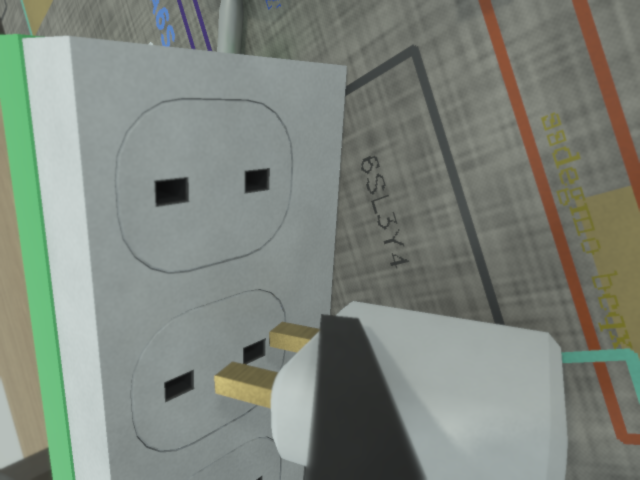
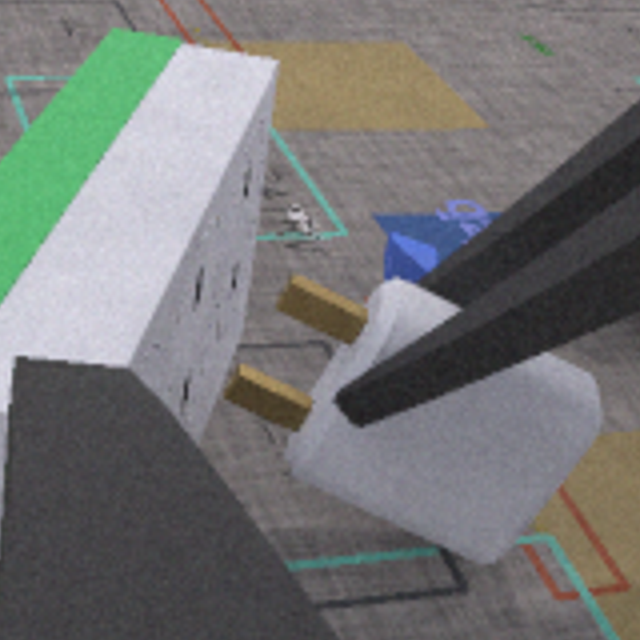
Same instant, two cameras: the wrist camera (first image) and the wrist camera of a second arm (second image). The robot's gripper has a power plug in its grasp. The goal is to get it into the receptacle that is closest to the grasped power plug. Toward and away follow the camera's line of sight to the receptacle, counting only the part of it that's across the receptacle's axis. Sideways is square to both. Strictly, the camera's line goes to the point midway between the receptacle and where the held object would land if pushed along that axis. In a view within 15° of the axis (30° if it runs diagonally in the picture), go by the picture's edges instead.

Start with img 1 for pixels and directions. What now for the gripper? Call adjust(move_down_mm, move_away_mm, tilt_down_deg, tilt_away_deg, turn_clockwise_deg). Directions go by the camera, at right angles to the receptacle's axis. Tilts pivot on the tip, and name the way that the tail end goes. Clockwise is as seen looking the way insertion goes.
adjust(6.5, 5.1, 16, -10, -1)
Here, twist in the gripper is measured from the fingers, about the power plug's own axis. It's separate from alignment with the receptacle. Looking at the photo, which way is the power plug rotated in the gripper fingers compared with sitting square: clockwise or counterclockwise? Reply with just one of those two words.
clockwise
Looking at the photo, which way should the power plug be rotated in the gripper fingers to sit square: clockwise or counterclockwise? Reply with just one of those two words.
counterclockwise
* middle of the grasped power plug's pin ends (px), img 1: (250, 353)
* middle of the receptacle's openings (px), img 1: (219, 367)
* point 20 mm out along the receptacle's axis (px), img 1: (274, 405)
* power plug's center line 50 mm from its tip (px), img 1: (481, 405)
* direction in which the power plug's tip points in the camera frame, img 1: [-0.91, -0.10, 0.39]
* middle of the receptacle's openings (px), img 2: (192, 342)
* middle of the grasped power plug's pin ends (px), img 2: (256, 336)
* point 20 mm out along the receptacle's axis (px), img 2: (301, 365)
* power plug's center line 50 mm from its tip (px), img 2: (490, 449)
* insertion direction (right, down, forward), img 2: [-0.94, -0.20, 0.28]
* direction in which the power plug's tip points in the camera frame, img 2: [-0.90, -0.43, 0.04]
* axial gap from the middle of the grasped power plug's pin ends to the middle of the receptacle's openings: 10 mm
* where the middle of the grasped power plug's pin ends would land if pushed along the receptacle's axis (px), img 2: (201, 324)
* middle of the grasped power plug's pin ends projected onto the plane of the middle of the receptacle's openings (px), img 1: (222, 336)
